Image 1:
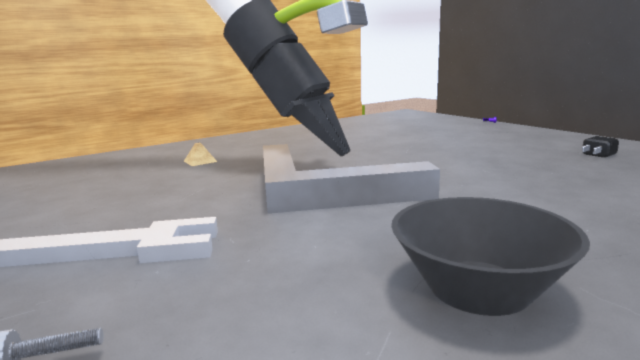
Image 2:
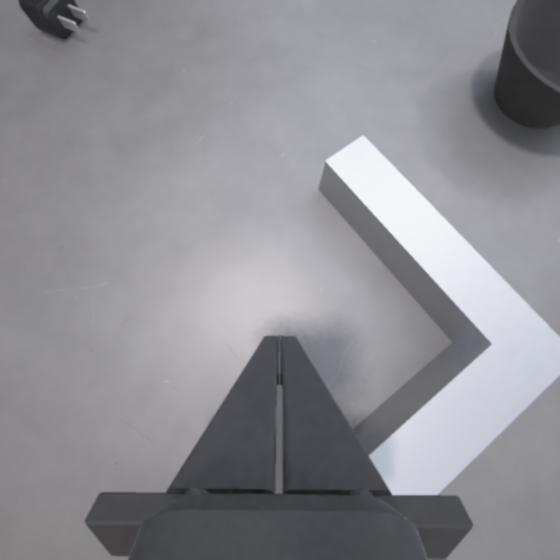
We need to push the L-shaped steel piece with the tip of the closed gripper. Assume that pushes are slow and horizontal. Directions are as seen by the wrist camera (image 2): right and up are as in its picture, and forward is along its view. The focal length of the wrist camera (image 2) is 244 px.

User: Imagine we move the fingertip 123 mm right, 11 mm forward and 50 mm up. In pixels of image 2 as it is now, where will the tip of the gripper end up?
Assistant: (501, 244)

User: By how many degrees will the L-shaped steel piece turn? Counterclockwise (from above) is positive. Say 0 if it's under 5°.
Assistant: -21
